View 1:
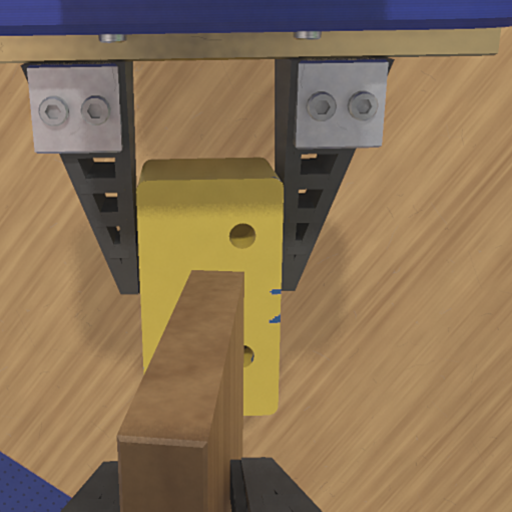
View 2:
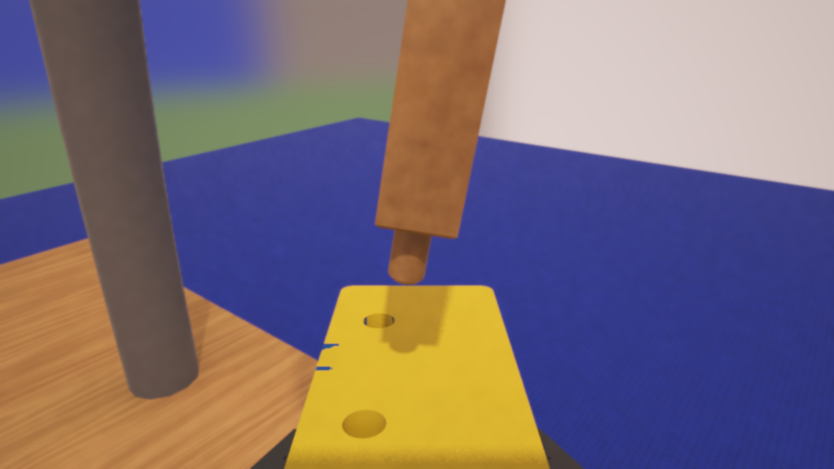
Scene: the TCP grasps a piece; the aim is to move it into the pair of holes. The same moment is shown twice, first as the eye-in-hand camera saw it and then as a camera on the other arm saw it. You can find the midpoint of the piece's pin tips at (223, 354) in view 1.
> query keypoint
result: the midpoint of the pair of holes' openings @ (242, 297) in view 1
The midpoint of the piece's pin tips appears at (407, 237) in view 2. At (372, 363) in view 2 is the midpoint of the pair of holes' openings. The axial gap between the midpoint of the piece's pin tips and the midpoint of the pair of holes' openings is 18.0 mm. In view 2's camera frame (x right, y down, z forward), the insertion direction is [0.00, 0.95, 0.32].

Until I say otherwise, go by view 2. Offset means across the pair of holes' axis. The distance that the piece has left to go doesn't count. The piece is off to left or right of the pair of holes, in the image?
Right
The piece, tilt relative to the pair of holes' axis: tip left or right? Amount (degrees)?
left, 9.2°
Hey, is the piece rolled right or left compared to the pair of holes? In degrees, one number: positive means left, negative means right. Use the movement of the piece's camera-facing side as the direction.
0.0
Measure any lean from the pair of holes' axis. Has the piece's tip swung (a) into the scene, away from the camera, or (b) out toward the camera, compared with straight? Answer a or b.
a
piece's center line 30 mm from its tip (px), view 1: (200, 452)
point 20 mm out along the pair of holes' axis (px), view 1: (252, 343)
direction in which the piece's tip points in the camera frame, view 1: [0.14, -0.25, 0.96]
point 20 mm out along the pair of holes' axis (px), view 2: (368, 231)
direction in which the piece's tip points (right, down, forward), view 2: [-0.16, 0.92, 0.35]
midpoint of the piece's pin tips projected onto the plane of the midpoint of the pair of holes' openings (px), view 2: (408, 352)
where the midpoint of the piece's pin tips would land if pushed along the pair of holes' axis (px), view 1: (217, 313)
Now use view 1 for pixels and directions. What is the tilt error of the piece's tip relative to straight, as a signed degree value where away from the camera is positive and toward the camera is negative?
+3.5°
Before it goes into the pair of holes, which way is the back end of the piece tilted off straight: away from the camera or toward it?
The back end is tilted 3.5° toward the camera.
